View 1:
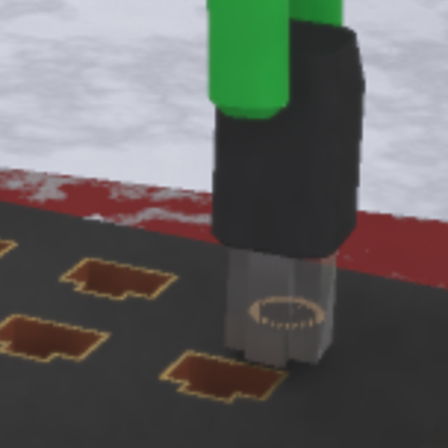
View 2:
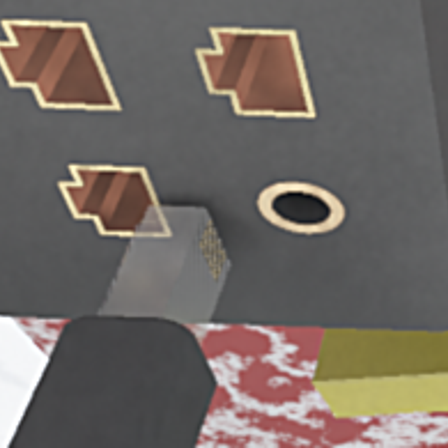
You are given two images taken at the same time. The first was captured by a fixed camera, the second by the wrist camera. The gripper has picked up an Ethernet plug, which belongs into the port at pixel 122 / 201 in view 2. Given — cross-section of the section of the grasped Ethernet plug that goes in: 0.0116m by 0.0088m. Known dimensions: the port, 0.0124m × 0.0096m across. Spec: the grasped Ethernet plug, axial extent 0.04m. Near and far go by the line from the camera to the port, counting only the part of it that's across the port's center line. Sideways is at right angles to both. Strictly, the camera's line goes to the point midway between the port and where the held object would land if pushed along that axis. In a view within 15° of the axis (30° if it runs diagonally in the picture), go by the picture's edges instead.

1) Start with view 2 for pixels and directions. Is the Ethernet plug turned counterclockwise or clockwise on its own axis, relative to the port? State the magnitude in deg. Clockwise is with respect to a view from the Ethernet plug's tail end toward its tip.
Counterclockwise, 2.7 degrees
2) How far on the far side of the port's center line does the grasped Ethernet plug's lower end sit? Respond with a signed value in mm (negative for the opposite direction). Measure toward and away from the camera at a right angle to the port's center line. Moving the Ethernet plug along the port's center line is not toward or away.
+0.2
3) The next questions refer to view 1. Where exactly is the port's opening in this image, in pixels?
(224, 375)
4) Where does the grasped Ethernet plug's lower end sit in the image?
(278, 346)
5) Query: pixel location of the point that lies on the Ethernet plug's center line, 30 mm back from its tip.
(289, 114)
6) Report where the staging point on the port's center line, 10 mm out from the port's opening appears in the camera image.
(228, 299)
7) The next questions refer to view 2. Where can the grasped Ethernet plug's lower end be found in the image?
(191, 234)
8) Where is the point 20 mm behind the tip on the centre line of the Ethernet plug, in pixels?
(126, 396)
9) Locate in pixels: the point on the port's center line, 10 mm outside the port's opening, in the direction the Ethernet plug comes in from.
(88, 277)
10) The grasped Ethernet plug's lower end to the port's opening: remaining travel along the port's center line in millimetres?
1.5 mm
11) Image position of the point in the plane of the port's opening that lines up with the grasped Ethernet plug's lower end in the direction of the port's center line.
(195, 223)
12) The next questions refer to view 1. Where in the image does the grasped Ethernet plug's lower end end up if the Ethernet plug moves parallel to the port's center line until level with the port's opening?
(277, 357)
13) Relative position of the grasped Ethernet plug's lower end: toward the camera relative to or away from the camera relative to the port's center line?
Away
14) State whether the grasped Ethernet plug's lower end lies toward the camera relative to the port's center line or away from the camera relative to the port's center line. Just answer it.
Away
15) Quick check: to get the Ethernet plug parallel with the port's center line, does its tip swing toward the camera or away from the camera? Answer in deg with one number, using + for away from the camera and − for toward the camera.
-1.1
